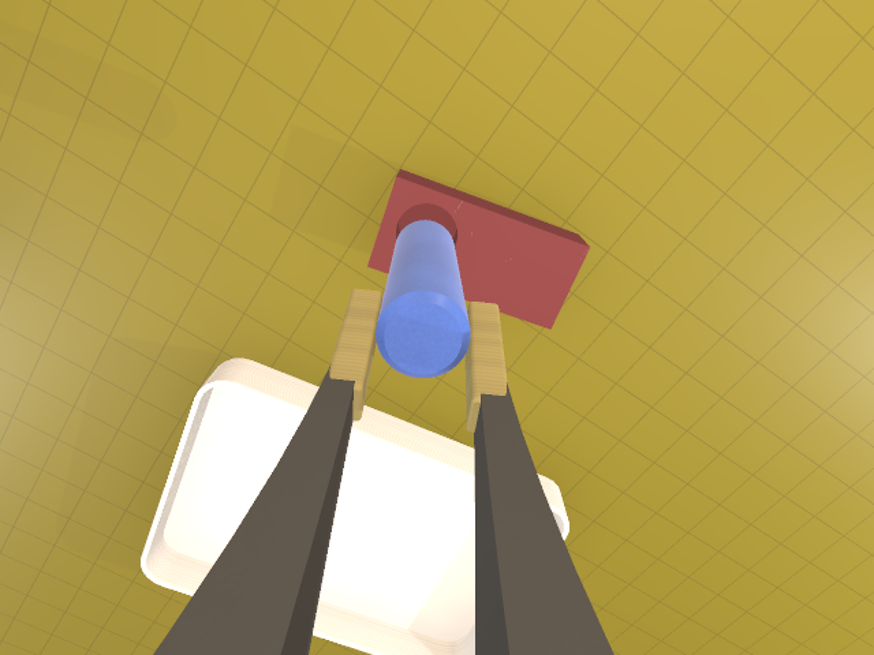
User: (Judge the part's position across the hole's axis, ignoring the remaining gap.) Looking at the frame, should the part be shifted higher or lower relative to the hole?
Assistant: Lower
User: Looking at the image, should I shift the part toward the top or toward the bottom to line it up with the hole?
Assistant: Shift it toward the bottom of the image.
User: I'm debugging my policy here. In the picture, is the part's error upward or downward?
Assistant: Upward
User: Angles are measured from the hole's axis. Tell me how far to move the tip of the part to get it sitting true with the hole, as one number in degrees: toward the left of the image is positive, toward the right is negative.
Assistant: -2°
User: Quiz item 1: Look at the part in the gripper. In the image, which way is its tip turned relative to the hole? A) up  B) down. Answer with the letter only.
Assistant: B
